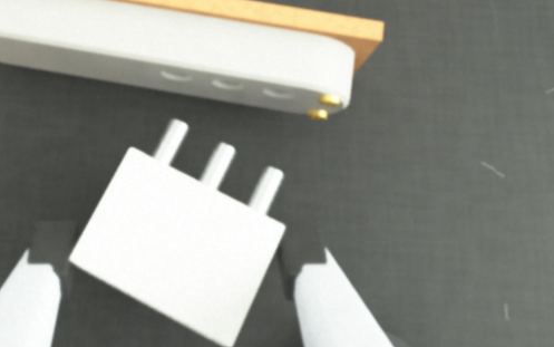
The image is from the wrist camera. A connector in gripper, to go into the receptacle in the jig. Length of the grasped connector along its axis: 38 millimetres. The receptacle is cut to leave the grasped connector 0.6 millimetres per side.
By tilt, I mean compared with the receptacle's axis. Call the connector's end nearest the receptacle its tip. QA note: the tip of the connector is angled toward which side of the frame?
Right
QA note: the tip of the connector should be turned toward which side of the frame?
Left
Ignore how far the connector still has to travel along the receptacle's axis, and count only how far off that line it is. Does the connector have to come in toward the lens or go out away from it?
in
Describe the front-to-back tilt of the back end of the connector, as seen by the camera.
Leaning toward the camera
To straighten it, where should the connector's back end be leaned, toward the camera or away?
It should be leaned away from the camera.
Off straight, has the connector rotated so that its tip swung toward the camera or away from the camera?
Away from the camera
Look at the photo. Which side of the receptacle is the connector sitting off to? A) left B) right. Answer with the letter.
B
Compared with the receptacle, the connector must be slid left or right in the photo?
Left
